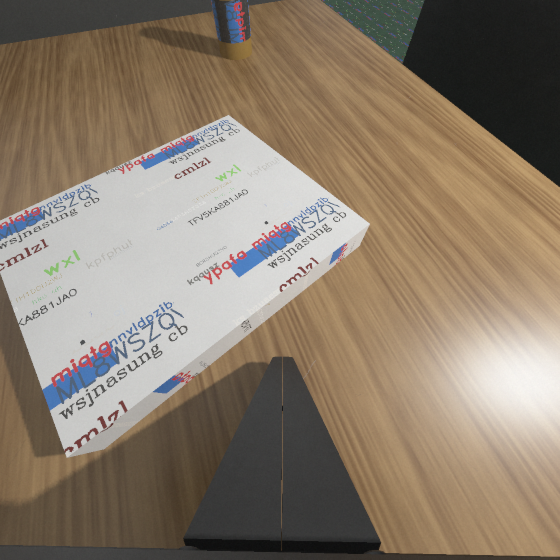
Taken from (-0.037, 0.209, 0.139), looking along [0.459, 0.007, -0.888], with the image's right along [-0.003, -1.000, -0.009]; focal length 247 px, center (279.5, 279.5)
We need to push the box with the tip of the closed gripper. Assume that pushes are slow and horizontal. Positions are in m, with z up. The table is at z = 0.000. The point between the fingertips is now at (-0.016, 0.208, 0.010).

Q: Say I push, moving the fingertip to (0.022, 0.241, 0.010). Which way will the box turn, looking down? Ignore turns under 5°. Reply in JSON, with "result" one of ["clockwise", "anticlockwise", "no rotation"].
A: {"result": "no rotation"}

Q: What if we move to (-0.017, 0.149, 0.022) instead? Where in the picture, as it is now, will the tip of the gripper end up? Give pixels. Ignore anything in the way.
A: (412, 356)

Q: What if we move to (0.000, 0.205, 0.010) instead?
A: (288, 329)
